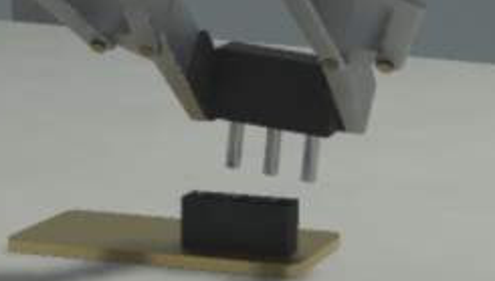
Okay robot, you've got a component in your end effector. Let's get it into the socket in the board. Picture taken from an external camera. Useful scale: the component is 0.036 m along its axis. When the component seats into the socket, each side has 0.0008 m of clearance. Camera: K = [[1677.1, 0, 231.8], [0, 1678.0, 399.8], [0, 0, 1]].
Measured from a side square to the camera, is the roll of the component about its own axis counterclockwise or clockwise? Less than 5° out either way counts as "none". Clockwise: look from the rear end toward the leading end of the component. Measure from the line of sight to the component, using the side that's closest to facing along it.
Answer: clockwise
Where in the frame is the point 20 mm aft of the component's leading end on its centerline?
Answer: (277, 108)
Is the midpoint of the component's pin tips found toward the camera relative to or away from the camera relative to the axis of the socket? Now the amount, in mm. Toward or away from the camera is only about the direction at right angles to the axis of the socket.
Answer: Unclear from this view: probably between 7.0 mm toward and 6.0 mm away. I'd look again from closer, or from another side.
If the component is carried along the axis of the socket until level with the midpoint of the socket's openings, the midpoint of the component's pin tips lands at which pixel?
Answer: (269, 200)
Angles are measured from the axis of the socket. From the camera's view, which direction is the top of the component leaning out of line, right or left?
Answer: Right
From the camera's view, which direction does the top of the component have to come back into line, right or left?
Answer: Left
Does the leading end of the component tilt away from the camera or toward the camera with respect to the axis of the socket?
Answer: away
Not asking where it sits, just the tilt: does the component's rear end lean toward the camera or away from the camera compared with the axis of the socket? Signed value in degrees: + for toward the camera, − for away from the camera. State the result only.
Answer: 4.4
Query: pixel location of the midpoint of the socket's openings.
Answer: (239, 197)
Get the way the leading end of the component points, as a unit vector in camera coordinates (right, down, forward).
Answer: [-0.09, 0.92, 0.38]
